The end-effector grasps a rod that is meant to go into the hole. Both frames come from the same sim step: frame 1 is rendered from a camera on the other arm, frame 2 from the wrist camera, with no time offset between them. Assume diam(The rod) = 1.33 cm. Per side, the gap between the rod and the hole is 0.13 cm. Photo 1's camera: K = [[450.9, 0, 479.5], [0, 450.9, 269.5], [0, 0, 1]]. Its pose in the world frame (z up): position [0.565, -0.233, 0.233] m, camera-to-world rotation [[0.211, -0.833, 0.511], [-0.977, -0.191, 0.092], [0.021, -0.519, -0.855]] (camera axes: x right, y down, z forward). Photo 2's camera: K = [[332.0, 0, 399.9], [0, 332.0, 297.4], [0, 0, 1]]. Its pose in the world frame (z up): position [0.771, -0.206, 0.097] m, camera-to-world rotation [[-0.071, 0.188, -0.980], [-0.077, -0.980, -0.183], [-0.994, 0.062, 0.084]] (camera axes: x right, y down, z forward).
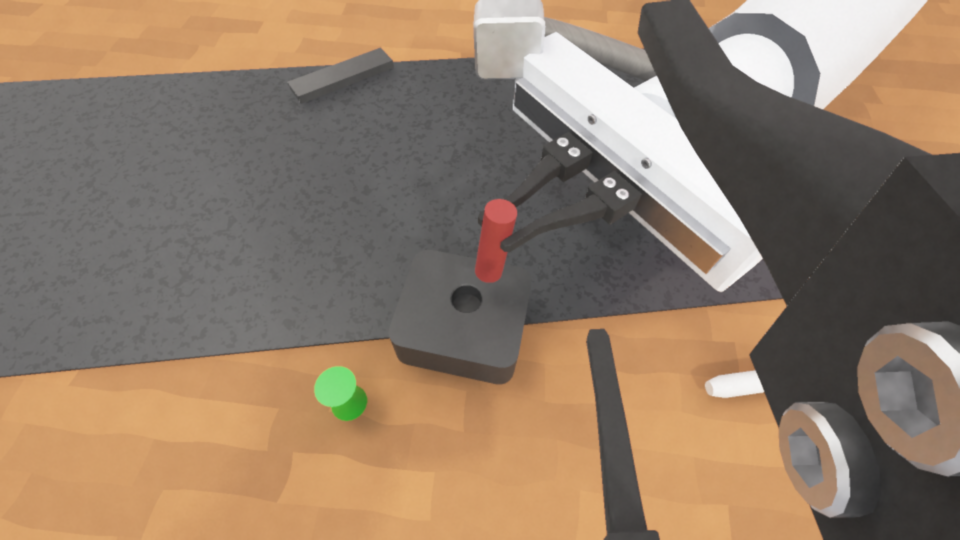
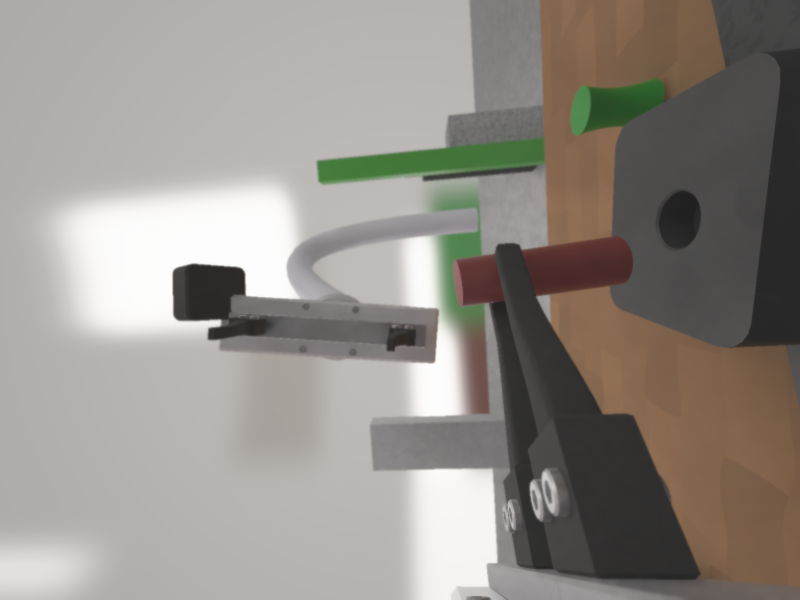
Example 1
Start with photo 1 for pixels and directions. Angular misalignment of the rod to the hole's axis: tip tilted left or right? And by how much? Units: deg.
left, 4.6°
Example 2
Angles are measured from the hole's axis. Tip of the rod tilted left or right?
Left
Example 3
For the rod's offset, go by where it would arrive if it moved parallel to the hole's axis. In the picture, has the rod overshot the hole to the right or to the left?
It has overshot to the right.
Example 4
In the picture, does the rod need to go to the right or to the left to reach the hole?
It needs to go to the left.
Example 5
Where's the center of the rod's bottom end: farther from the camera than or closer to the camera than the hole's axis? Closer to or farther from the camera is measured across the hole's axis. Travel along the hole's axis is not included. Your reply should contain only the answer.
farther
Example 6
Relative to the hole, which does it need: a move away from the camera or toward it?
toward
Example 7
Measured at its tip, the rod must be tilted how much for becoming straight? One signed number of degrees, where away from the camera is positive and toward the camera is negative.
+3.4°
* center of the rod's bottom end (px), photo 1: (488, 271)
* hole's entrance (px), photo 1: (466, 298)
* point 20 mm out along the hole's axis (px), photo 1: (466, 278)
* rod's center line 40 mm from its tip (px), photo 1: (499, 216)
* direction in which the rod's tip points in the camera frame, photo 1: [-0.10, 0.56, 0.82]
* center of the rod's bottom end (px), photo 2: (616, 260)
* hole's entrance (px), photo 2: (676, 220)
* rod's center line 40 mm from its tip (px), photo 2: (470, 281)
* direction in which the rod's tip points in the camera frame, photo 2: [0.99, -0.14, -0.02]
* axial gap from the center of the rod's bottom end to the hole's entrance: 19.3 mm
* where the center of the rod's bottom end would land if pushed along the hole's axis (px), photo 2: (692, 255)
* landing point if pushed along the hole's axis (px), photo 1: (487, 290)
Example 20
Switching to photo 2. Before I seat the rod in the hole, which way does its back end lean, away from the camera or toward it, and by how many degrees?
Toward the camera, by 3.9 degrees.
